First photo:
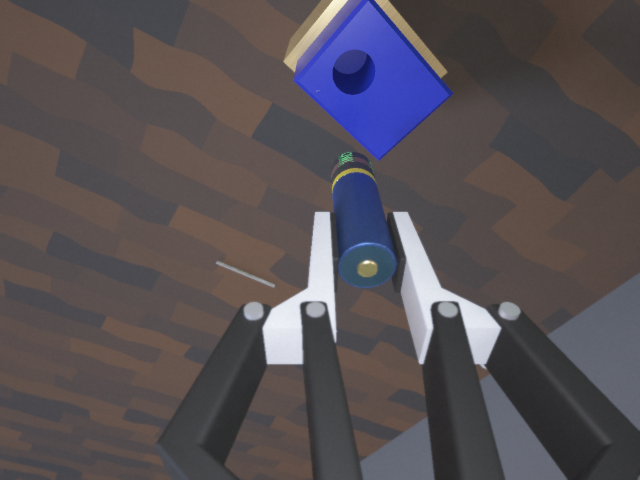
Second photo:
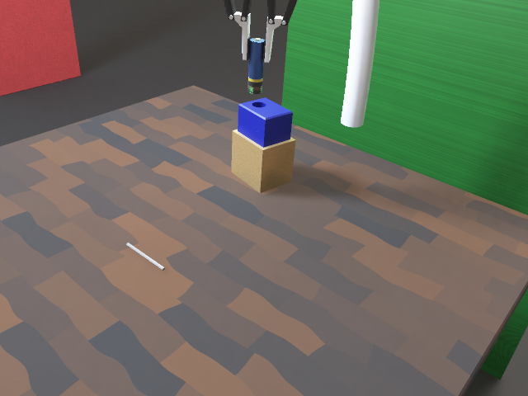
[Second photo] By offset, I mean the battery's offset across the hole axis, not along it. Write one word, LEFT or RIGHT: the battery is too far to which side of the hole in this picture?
LEFT
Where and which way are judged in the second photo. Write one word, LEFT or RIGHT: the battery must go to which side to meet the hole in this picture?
RIGHT
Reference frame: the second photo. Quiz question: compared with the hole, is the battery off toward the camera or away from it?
Toward it
